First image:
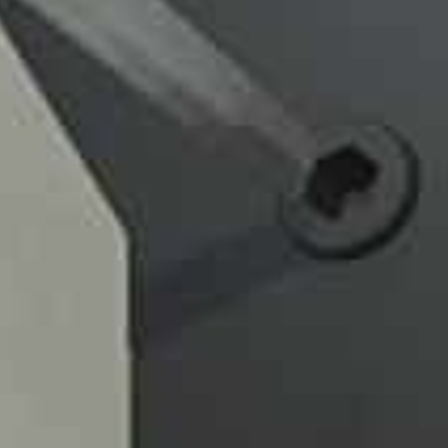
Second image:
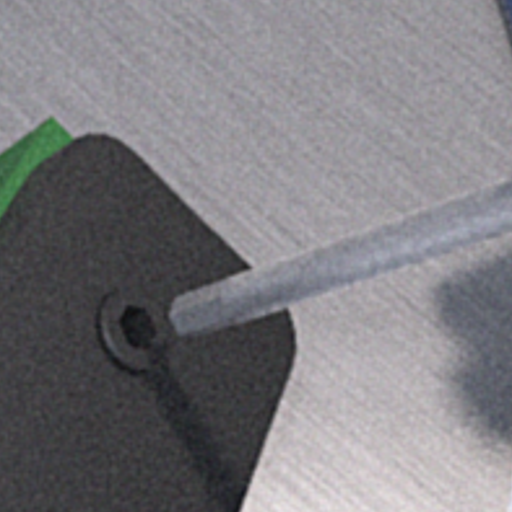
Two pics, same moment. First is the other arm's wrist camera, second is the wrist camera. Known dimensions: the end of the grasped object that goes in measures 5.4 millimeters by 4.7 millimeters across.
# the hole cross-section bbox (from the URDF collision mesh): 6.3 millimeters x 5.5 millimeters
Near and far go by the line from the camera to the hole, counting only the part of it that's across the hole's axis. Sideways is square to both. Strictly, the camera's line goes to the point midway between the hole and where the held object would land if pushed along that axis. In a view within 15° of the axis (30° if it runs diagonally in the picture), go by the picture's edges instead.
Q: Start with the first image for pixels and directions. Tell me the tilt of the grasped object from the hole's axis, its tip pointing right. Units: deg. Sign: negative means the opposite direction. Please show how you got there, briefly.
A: Tip at (285, 160)
20 mm back along its center line: (141, 39)
If it were straight, that would be at (161, 28)
The difference has a component of 22.0 px left
At about 15.84 px/mm, that's 22.0 / 15.84 = 1.4 mm
Its tail end leans asin(1.4 / 20) = 4° that way, so its tip points right
So: 4
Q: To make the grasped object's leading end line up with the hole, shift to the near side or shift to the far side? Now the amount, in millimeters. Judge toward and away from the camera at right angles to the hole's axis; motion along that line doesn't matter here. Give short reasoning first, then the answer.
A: The first image: tip at (285, 160), hole at (341, 182)
The second image: tip at (183, 318), hole at (137, 327)
Let g be the gap along the axis, d the offset away from the first image's camera, and s the offset to the right in the first image
s ≈ -1.8 mm
In the first image it looks 3.8 mm out along the axis: 0.56 g + 0.83 d + 0.01 s = 3.8
In the second image it looks 5.7 mm out along the axis: 0.65 g - 0.71 d - 0.28 s = 5.7
Solving: g = 7.5 mm, d = -0.5 mm
So: far side, 0.5 mm
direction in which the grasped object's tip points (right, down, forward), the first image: [0.51, 0.26, 0.82]
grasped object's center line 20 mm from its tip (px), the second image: (296, 279)
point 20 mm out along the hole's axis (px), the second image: (236, 278)
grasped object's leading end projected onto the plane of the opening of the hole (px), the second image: (148, 335)
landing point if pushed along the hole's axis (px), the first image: (327, 203)
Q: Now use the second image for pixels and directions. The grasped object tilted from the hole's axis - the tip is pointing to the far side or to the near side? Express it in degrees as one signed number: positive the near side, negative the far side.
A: 0
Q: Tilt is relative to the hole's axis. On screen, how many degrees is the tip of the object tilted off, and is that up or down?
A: 4°, up
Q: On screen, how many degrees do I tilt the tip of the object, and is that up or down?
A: 4°, down
